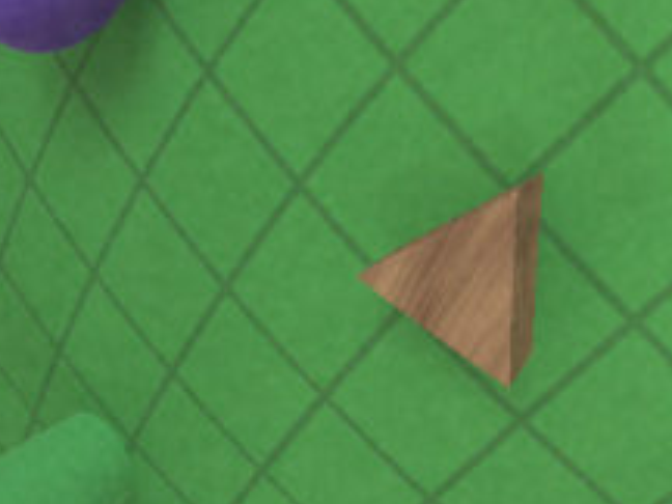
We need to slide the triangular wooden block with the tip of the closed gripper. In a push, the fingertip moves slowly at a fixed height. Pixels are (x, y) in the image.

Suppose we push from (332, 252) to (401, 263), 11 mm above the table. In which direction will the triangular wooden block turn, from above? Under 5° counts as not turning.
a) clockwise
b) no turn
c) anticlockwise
b
